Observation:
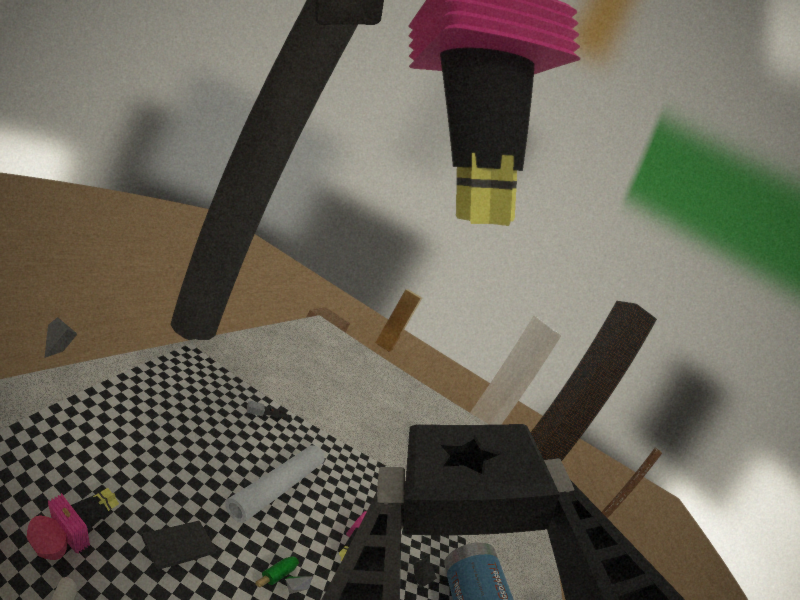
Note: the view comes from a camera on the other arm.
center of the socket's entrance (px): x=468, y=453
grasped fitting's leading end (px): x=486, y=221
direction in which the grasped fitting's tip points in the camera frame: [0.01, 0.92, 0.39]
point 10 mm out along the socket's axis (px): x=471, y=424
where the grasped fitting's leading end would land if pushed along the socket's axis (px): x=469, y=458
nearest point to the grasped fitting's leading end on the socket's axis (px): x=483, y=221

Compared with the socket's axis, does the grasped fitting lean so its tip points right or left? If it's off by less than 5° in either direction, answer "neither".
neither

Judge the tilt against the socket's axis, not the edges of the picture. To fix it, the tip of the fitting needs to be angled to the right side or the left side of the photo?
It needs to be angled to the right side.

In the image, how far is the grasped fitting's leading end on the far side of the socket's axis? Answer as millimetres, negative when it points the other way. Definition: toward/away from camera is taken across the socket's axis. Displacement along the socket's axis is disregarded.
-2.3

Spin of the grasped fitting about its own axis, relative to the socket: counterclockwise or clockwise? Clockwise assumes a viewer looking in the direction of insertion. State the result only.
counterclockwise

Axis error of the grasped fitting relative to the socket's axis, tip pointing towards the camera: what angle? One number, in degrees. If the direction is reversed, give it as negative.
-9.9
